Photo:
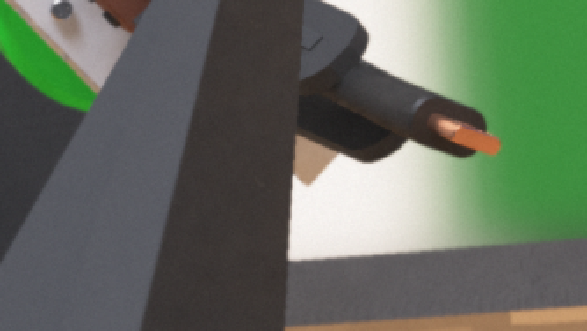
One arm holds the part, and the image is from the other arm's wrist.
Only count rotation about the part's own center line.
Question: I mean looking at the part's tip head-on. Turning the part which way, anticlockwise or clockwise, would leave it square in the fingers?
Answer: clockwise
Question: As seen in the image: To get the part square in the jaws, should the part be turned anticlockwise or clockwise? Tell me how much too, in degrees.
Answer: 26 degrees clockwise
